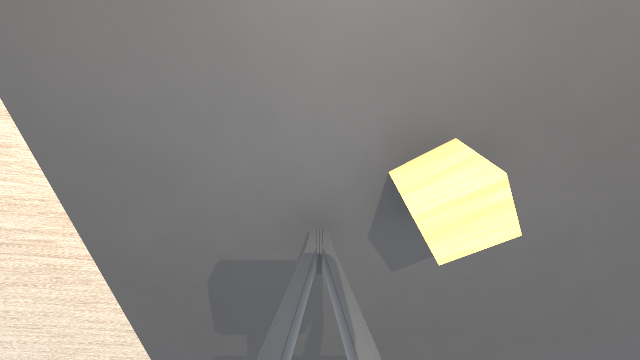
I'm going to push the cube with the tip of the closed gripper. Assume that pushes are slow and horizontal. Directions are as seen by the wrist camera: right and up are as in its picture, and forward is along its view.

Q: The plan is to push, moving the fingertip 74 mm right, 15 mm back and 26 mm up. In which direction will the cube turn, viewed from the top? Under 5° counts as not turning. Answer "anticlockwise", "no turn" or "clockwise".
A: anticlockwise
